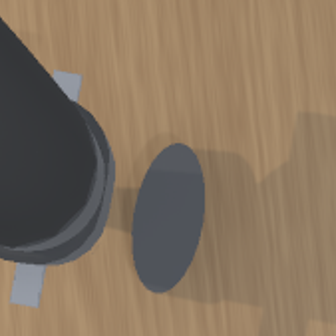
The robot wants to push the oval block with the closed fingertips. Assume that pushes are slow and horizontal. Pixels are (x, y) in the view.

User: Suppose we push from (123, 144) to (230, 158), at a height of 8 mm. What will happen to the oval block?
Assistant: It slides, and turns clockwise by about 40° (seen from above).
